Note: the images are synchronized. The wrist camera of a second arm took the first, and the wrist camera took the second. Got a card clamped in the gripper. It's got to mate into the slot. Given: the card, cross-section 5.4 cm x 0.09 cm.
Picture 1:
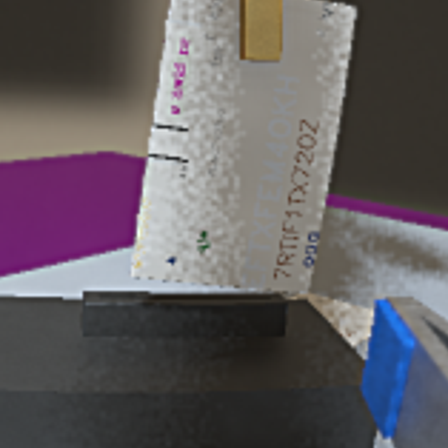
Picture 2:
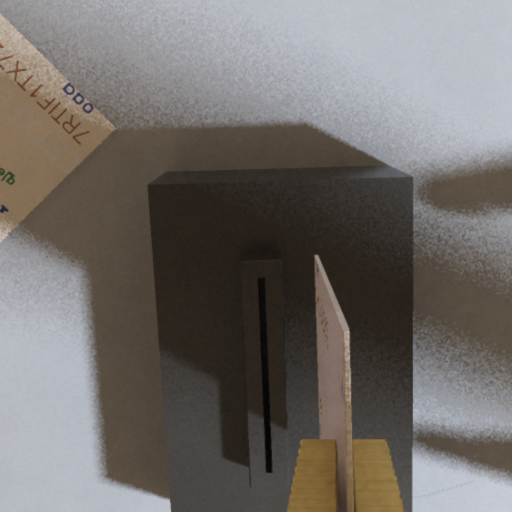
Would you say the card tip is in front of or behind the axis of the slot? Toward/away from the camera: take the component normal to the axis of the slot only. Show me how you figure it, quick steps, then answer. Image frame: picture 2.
Picture 2: leading end at (319, 360), slot at (265, 378)
Picture 1: leading end at (221, 285), slot at (186, 297)
Let g be the gap along the axis, d the offset away from picture 2's camera, and s the offset to the right in picture 2
s ≈ 14.4 mm
In picture 2 it looks -4.1 mm out along the axis: 0.37 g + 0.93 d - 0.09 s = -4.1
In picture 1 it looks 4.1 mm out along the axis: 0.94 g - 0.09 d - 0.32 s = 4.1
Solving: g = 8.6 mm, d = -6.5 mm
Answer: in front
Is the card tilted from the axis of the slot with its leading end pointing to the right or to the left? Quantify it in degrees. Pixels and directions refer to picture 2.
1 deg right
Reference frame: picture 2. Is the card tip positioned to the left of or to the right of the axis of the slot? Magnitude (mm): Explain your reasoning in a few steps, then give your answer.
Leading end at (319, 360), slot at (265, 378)
Gap along the axis ≈ 8.7 mm
Pushed straight in, it lands at (316, 349)
Its miss has a component of 54.2 px to the right
Scale that way ≈ 3.78 px/mm
Offset = 54.2 / 3.78 = 14.3 mm
Answer: 14.3 mm right
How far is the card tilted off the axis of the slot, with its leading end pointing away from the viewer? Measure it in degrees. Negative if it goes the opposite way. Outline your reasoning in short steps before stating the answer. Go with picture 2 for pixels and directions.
If it were straight, the card would be seen about 21° from end-on
It's seen about 15° from end-on
Its rear end leans 21 - 15 = 6° toward the viewer, so its leading end points away from the viewer
Answer: 6
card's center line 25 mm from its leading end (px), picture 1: (235, 202)
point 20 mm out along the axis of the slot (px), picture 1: (191, 235)
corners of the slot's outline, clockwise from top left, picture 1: (99, 295), (268, 296), (270, 298), (99, 297)
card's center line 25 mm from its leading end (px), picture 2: (324, 390)
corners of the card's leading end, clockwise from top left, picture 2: (314, 260), (318, 260), (323, 457), (320, 457)
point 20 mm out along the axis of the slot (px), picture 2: (265, 409)
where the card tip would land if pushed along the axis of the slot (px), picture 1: (218, 313)
